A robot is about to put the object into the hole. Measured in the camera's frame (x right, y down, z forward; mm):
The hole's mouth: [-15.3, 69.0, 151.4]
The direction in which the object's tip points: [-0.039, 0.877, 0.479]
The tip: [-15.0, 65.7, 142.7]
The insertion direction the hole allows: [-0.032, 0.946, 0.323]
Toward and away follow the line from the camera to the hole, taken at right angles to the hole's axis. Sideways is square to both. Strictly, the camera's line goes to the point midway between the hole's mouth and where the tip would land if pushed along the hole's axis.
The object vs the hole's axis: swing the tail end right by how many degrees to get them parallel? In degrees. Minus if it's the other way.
+1

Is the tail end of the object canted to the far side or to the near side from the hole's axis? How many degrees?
near side, 10°

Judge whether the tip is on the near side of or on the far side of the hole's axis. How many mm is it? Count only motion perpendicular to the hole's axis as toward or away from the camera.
near side, 7.1 mm

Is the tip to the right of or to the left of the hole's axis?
left
